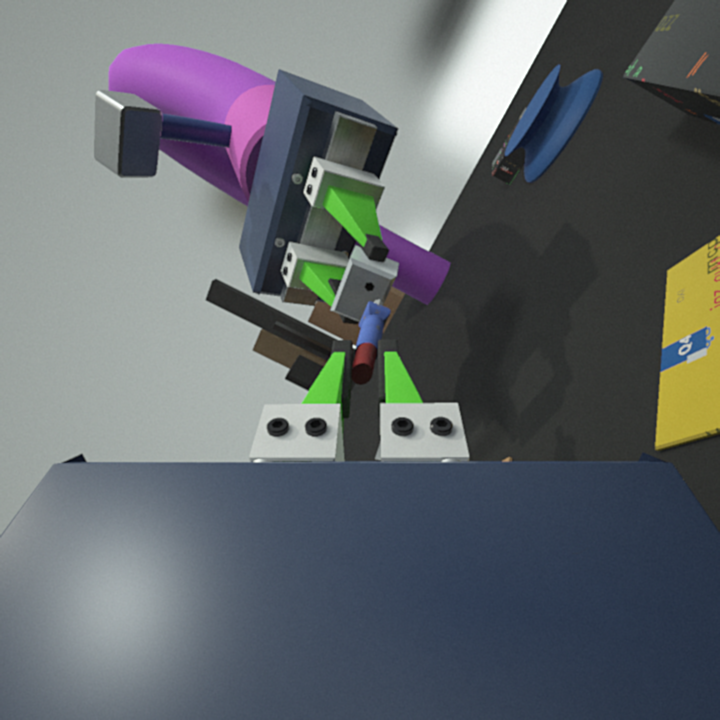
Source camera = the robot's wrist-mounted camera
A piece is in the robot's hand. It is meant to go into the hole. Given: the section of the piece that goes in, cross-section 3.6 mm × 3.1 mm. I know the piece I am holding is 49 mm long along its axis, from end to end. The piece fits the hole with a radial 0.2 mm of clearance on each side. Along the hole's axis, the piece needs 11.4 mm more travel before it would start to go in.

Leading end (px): (378, 303)
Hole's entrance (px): (369, 286)
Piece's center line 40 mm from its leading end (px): (365, 358)
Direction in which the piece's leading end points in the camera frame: [0.14, -0.55, 0.83]
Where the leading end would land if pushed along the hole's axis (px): (381, 291)
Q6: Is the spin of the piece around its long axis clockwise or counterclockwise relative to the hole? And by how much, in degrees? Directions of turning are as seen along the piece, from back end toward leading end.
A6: Unclear from this view: probably between 21° clockwise and 8° counterclockwise. A closer look or another angle would help.
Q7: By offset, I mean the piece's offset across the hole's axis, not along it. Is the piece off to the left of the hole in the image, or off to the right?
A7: It's off to the right.
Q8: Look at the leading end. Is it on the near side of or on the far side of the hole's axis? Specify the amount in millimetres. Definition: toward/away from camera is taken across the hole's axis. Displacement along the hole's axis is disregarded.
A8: Far side, 0.5 mm
